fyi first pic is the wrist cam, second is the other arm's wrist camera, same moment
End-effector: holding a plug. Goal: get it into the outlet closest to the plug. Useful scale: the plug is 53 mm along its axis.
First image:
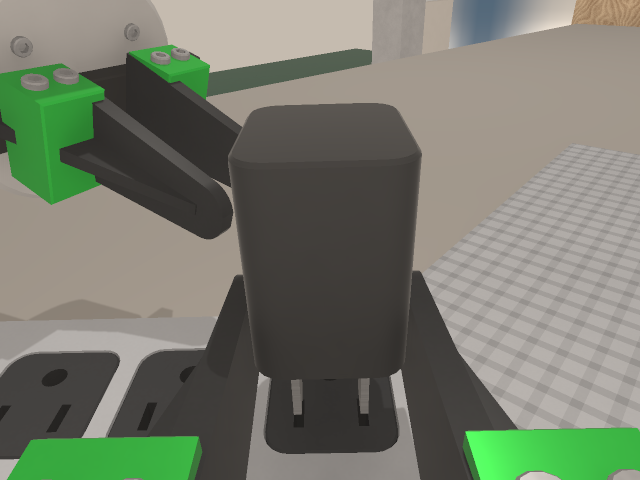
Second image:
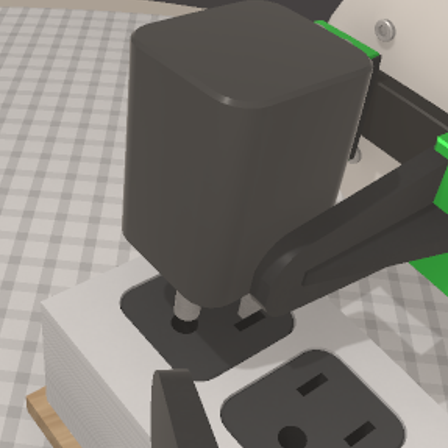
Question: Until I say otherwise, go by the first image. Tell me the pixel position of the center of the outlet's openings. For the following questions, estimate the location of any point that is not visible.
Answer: x=330, y=392

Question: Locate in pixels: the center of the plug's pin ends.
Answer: x=330, y=382

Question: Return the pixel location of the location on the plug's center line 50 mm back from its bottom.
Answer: x=324, y=148

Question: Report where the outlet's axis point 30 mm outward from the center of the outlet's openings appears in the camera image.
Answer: x=327, y=273

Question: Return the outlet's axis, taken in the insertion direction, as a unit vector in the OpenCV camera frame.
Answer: [0.03, 0.87, 0.50]

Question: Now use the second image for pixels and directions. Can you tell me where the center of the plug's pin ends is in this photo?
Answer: x=210, y=300

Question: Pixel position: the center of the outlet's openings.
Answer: x=208, y=310

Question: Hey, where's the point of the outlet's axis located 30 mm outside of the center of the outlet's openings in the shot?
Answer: x=231, y=187

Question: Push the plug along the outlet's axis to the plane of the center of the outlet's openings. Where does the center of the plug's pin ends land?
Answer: x=208, y=310

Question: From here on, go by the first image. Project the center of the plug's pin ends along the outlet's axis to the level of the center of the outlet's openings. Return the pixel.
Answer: x=330, y=392
